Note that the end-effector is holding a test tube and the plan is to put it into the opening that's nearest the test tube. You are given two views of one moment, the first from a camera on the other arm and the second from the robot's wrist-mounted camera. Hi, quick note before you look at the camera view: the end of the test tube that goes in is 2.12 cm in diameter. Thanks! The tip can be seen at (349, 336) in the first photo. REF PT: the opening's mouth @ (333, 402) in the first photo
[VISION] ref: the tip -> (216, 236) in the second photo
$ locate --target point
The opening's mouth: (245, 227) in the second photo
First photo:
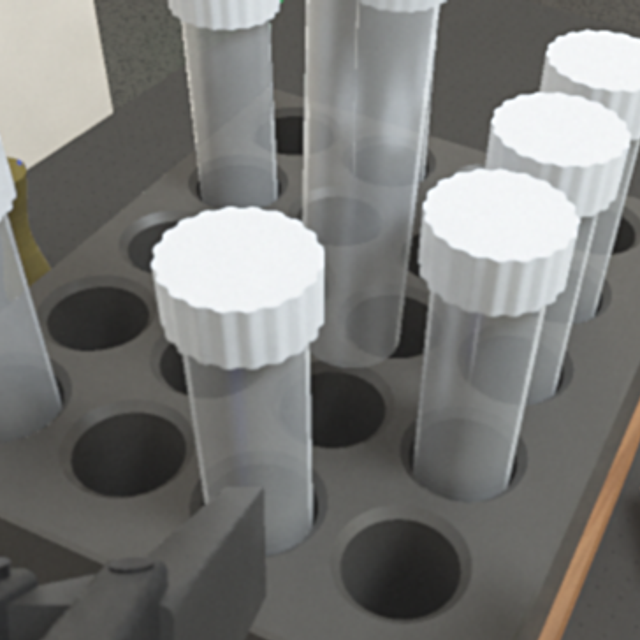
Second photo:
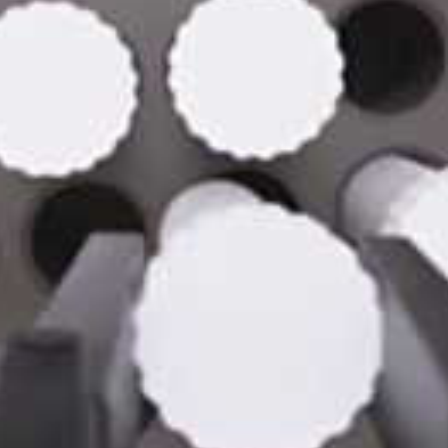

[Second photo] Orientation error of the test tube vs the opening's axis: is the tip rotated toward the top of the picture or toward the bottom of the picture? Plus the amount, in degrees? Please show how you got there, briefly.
Tip at (216, 236)
50 mm back along its center line: (230, 267)
If it were straight, that would be at (232, 279)
The difference has a component of 11.7 px toward the top of the picture
At about 6.51 px/mm, that's 11.7 / 6.51 = 1.8 mm
Its rear end leans asin(1.8 / 50) = 2° that way, so its tip points toward the bottom of the picture
Answer: 2 degrees down
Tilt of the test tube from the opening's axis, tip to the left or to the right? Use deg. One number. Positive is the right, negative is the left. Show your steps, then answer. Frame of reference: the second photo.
Tip at (216, 236)
50 mm back along its center line: (230, 267)
If it were straight, that would be at (232, 279)
The difference has a component of 2.6 px to the left
At about 6.55 px/mm, that's 2.6 / 6.55 = 0.4 mm
Its rear end leans asin(0.4 / 50) = 0° that way
Answer: 0
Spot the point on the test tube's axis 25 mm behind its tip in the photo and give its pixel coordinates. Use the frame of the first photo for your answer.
(356, 243)
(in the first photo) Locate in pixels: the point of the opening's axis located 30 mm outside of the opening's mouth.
(333, 298)
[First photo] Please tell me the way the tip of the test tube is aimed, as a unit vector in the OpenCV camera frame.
[-0.10, 0.67, 0.74]
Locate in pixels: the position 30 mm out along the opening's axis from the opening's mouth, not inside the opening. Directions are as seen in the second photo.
(256, 248)
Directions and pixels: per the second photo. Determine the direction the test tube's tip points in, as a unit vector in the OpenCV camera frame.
[-0.03, -0.03, 1.00]
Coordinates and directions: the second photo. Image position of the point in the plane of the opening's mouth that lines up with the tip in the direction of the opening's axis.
(213, 227)
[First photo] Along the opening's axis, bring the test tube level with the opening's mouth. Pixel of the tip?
(348, 385)
